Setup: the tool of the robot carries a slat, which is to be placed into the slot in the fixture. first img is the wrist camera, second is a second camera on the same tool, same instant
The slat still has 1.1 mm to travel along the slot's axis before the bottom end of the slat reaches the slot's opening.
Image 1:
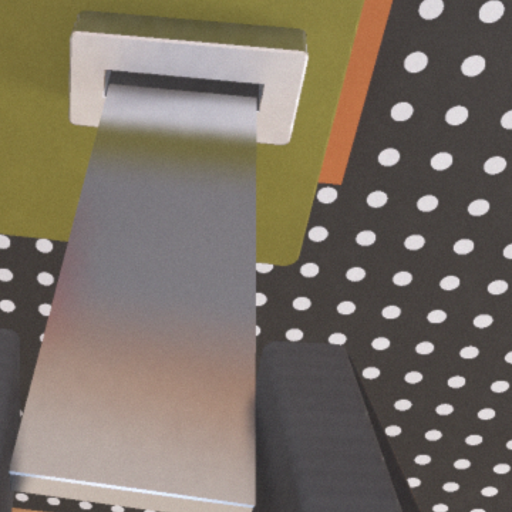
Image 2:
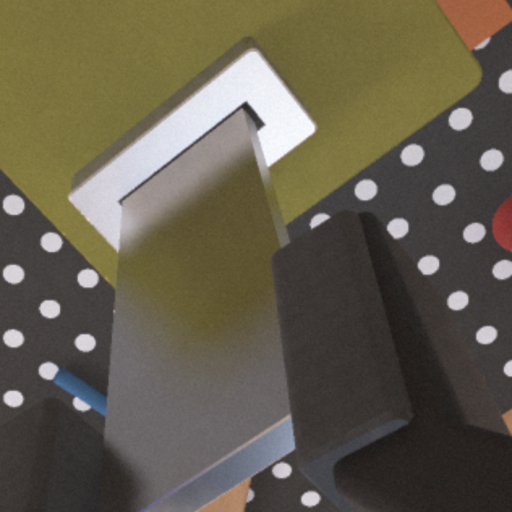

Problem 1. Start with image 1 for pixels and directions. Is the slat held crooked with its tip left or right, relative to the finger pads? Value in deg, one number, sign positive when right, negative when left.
7
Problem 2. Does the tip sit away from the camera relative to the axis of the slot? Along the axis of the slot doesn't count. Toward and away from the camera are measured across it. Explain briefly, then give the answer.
Image 1: tip at [181, 98], slot at [182, 91]
Image 2: tip at [187, 162], slot at [190, 164]
Let g be the gap along the axis, d the offset away from image 1's camera, and s the offset to the right in image 1
s ≈ 0.0 mm
In image 1 it looks 1.3 mm out along the axis: 0.47 g + 0.88 d = 1.3
In image 2 it looks -0.3 mm out along the axis: 0.34 g - 0.79 d + 0.51 s = -0.3
Solving: g = 1.1 mm, d = 0.9 mm
Answer: Yes
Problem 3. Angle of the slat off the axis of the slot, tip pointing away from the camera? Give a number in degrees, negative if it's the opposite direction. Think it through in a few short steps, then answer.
If it were straight, the slat would be seen about 28° from end-on
It's seen about 28° from end-on
Its rear end leans 28 - 28 = 0°
Answer: 0
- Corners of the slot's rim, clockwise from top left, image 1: [105, 70], [263, 85], [258, 111], [104, 96]
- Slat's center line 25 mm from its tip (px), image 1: [171, 176]
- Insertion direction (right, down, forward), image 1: [0.16, -0.68, 0.72]
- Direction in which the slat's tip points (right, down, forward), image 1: [0.16, -0.68, 0.72]
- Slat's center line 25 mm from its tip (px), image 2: [192, 219]
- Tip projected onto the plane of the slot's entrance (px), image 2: [186, 160]
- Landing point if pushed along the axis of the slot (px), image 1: [181, 95]
